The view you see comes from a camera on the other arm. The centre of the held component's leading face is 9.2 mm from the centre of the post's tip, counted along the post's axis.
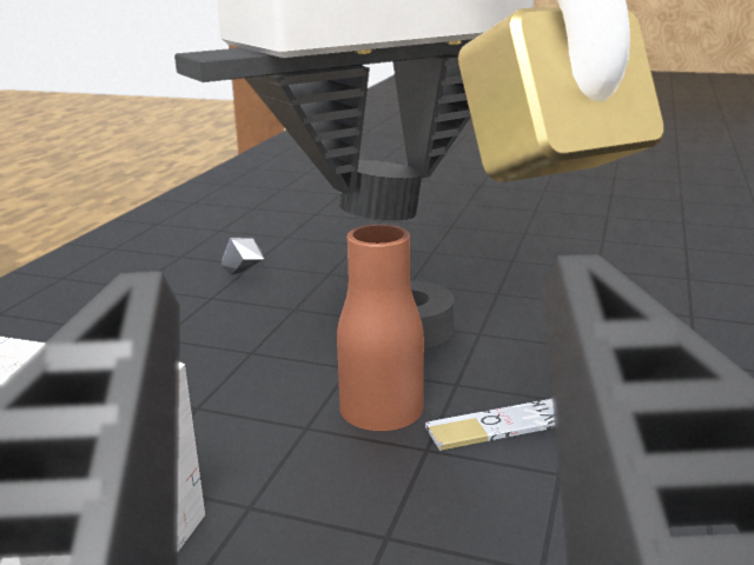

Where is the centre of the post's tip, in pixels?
(378, 234)
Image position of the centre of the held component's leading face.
(377, 209)
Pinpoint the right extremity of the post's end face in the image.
(408, 233)
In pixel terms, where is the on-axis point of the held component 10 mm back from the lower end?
(381, 182)
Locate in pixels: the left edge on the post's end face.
(348, 234)
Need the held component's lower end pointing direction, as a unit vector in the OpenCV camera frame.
[-0.12, 0.94, 0.33]
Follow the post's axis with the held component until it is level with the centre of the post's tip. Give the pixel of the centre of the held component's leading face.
(378, 234)
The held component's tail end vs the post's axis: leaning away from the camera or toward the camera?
away
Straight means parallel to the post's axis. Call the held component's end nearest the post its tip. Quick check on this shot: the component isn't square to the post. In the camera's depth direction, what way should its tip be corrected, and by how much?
Away from the camera, 4°
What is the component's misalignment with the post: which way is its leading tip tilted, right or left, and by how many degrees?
Left, 8 degrees
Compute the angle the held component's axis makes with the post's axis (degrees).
9
